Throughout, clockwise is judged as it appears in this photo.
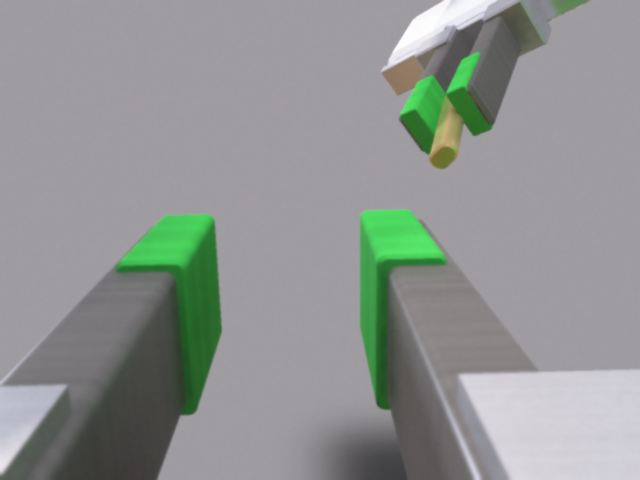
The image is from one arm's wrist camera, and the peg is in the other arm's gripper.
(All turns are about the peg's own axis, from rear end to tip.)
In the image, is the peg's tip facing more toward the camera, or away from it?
toward

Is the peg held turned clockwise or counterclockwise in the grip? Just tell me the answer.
counterclockwise
